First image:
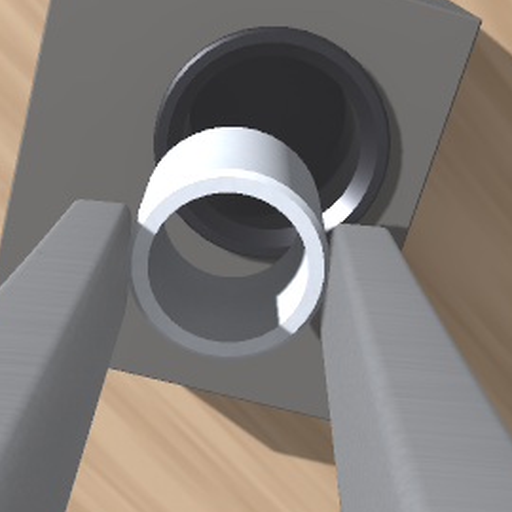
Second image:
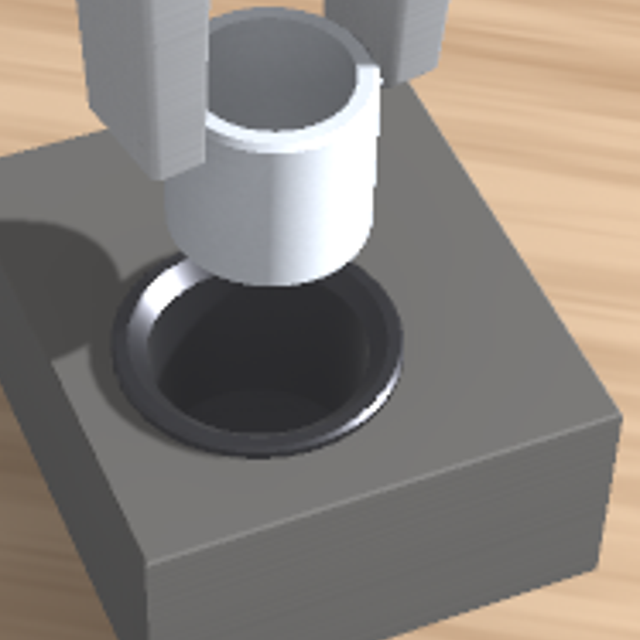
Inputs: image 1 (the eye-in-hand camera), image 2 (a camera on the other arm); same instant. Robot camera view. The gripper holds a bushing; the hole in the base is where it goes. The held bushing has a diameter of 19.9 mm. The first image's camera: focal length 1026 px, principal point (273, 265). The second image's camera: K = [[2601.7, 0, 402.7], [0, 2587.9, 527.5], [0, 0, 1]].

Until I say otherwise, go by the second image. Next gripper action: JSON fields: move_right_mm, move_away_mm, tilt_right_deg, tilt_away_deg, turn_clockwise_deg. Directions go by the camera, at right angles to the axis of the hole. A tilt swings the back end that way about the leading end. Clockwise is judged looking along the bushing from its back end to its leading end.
{"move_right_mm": -1.0, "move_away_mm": -6.7, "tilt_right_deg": -1, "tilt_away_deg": -1, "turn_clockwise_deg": 0}
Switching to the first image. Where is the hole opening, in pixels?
(272, 148)
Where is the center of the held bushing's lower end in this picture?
(232, 213)
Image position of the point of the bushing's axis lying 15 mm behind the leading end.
(228, 259)
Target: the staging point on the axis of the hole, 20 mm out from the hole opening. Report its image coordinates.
(279, 197)
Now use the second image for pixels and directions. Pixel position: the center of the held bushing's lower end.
(268, 212)
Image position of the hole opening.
(258, 337)
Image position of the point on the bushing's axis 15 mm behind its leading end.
(271, 95)
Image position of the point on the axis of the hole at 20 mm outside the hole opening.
(258, 192)
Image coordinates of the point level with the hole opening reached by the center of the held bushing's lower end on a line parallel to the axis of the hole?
(268, 287)
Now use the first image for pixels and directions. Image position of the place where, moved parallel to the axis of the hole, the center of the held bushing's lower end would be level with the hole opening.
(232, 186)
